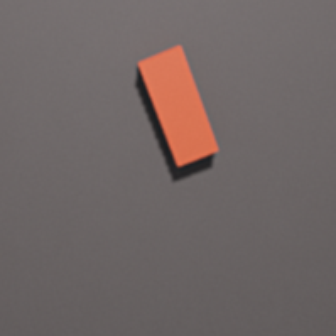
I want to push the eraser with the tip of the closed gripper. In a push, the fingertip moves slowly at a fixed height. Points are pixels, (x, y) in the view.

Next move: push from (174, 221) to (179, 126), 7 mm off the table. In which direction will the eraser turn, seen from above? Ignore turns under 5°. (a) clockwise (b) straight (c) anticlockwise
b

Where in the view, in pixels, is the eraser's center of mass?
(178, 106)

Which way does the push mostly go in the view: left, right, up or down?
up
